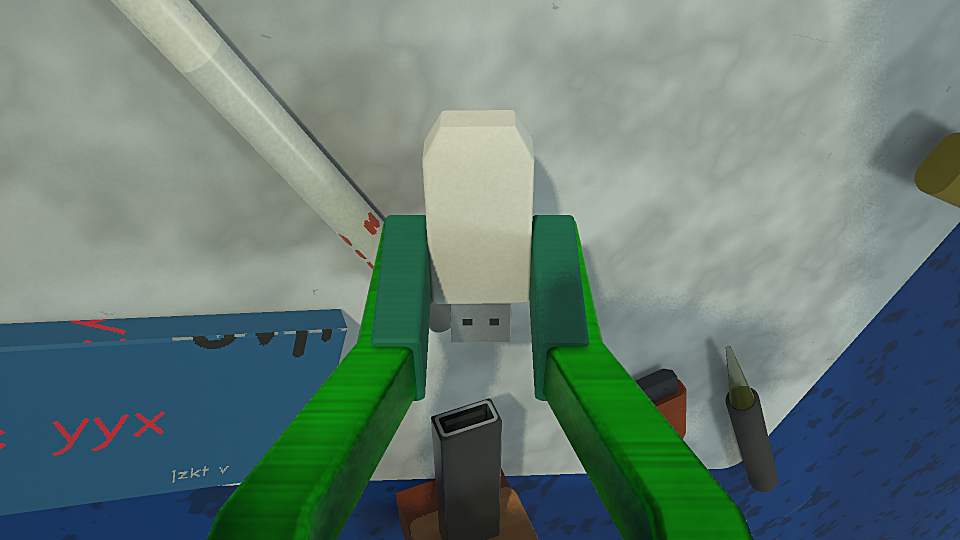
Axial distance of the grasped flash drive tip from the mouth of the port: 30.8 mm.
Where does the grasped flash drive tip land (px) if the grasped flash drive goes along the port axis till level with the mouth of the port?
[481, 426]
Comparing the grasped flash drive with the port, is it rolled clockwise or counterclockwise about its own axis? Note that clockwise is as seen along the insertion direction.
Clockwise
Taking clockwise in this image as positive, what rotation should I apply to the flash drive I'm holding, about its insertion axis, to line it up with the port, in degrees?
-21°
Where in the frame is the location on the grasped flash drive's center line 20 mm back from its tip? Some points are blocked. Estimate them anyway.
[479, 257]
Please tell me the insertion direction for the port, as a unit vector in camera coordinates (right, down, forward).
[0.00, 0.73, 0.68]
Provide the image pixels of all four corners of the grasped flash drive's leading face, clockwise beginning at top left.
[452, 328], [510, 327], [511, 342], [451, 343]
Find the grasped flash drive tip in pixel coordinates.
[481, 335]
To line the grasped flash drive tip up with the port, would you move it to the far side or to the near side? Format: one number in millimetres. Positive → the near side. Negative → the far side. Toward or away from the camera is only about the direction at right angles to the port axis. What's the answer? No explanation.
-2
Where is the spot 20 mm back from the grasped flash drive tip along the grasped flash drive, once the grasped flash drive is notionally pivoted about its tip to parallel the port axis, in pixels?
[480, 262]
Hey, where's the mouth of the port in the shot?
[466, 418]
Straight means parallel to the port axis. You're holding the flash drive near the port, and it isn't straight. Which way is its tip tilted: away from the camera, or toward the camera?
toward
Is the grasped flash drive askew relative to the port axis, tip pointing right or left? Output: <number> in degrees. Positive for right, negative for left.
0
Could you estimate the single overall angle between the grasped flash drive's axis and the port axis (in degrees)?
4
